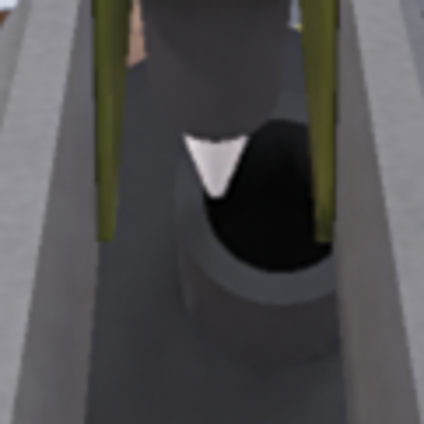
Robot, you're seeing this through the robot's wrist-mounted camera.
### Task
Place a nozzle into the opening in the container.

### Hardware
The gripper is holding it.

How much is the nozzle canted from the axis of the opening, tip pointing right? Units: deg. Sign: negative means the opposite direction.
0

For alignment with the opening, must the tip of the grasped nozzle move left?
no

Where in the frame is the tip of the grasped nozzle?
(215, 187)

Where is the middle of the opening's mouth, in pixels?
(280, 195)

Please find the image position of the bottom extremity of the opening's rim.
(281, 273)

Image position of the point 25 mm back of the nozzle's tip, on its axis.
(215, 129)

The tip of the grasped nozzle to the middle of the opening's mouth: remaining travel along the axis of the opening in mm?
Hard to tell from nearly end-on: about 0 to 10 mm. A side view would help.

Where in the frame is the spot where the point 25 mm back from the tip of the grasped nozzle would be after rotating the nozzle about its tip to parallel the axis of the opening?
(215, 129)
